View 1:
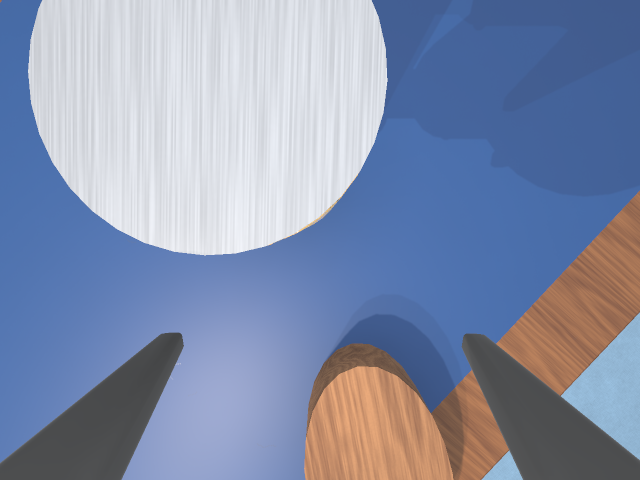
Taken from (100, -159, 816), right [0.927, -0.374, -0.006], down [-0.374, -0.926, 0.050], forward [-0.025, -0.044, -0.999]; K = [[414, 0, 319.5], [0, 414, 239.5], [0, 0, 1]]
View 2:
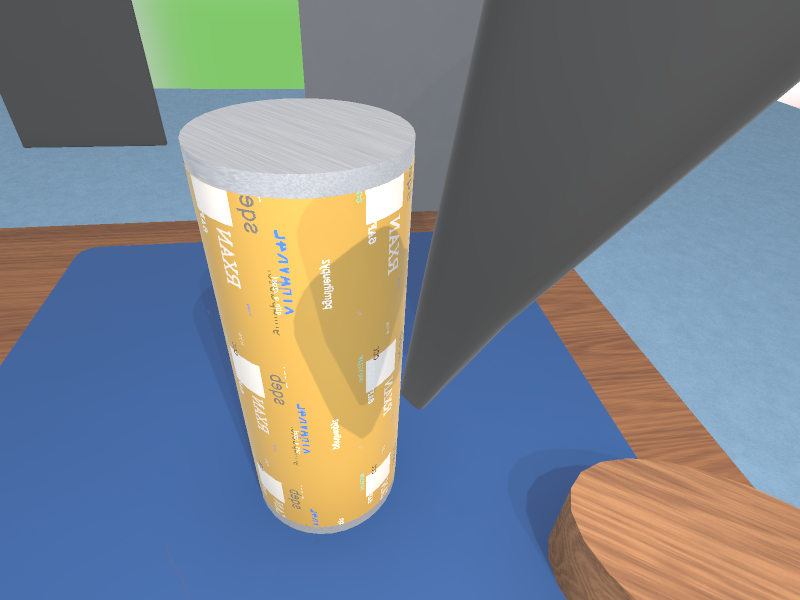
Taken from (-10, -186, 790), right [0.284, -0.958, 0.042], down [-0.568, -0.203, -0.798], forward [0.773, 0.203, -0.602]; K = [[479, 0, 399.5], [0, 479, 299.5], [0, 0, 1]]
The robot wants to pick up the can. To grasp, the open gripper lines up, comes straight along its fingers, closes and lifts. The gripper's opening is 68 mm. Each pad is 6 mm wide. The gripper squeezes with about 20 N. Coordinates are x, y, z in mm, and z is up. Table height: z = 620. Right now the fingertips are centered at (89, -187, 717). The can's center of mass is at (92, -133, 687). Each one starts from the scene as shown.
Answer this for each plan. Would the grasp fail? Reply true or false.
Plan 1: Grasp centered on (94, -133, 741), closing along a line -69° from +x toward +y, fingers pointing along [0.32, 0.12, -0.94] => false
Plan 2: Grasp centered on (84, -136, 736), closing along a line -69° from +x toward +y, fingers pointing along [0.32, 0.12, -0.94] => false
